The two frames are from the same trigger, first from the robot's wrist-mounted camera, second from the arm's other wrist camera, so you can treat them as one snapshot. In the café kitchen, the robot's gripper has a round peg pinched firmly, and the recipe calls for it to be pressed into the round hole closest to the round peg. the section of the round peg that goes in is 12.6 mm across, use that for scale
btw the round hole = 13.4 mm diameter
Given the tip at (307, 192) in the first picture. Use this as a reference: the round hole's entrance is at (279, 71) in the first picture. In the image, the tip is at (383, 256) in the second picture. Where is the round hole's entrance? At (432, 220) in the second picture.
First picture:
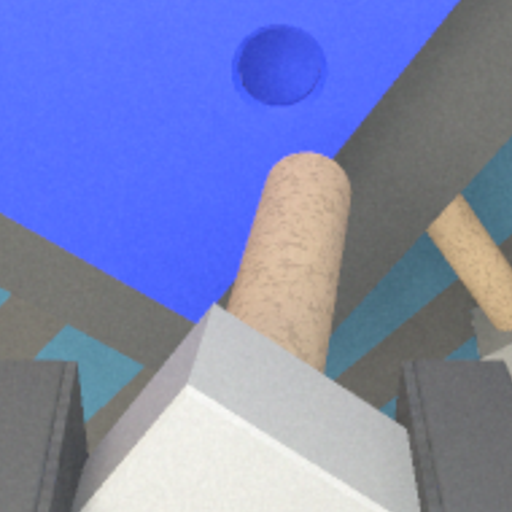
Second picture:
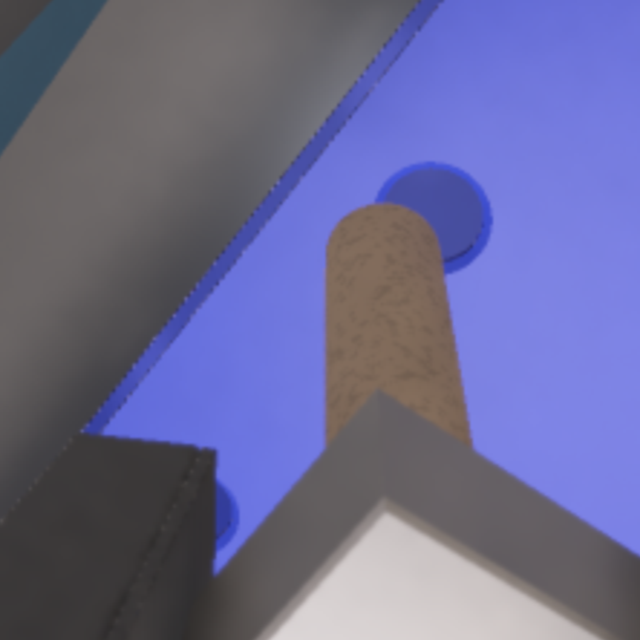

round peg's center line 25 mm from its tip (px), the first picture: (287, 279)
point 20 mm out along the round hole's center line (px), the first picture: (275, 124)
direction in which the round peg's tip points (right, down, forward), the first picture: [0.15, -0.57, 0.81]
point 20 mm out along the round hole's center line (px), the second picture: (427, 278)
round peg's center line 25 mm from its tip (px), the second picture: (392, 366)
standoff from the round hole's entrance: 29.7 mm
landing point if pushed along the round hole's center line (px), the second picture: (397, 172)
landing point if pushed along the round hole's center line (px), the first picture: (308, 106)
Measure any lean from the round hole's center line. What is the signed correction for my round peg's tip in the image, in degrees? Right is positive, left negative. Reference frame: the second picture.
6°
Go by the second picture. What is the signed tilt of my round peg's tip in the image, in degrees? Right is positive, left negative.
-6°
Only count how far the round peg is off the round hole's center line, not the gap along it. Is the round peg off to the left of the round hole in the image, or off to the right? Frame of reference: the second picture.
It's off to the left.
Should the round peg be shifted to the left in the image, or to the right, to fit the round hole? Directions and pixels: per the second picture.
It should be shifted to the right.
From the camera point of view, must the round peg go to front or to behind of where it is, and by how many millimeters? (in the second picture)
To behind, 5.8 mm
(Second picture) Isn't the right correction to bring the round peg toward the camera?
No
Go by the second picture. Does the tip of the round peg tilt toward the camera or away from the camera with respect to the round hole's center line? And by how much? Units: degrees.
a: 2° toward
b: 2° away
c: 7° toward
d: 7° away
a
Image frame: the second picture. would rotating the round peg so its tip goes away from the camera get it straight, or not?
yes
